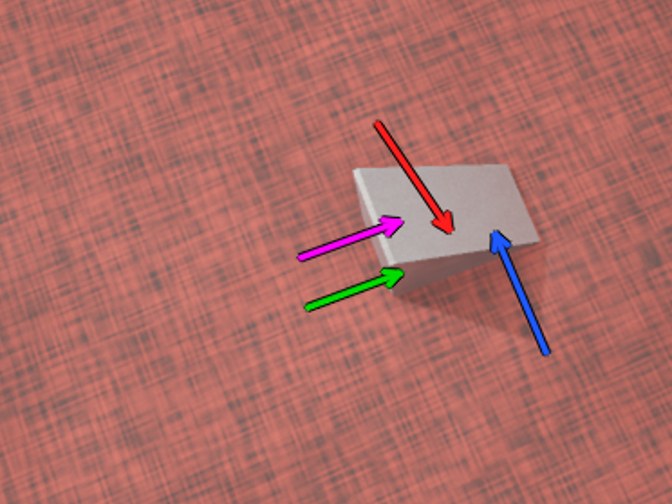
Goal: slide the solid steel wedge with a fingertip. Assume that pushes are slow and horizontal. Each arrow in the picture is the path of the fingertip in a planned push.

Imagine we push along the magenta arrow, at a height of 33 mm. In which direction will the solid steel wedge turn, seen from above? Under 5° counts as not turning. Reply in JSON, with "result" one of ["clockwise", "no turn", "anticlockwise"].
{"result": "no turn"}
